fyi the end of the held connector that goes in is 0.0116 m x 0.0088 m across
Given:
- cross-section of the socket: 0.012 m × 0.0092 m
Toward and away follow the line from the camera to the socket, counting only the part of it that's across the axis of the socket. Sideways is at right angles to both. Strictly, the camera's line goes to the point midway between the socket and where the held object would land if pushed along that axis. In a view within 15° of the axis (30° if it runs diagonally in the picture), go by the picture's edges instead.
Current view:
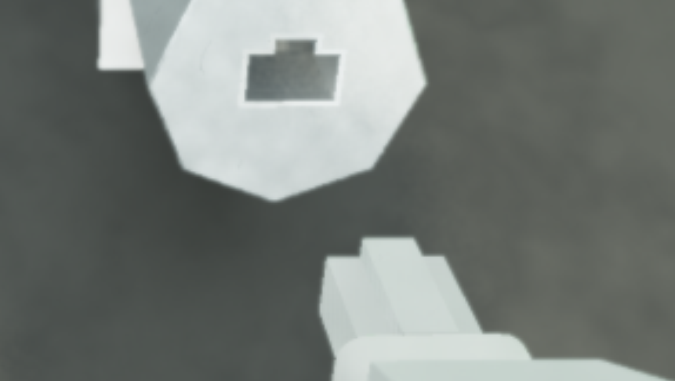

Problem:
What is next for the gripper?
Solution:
It's lined up and straight, so guide it straight in.

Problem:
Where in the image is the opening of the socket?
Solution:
(291, 78)

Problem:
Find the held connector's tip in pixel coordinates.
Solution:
(379, 282)

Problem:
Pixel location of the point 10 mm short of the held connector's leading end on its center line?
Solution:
(407, 347)

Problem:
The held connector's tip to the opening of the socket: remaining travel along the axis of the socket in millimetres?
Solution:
44.0 mm

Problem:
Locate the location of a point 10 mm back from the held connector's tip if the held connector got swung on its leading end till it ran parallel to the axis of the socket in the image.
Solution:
(407, 347)

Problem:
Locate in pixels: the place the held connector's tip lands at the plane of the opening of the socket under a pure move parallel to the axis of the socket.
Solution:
(291, 78)
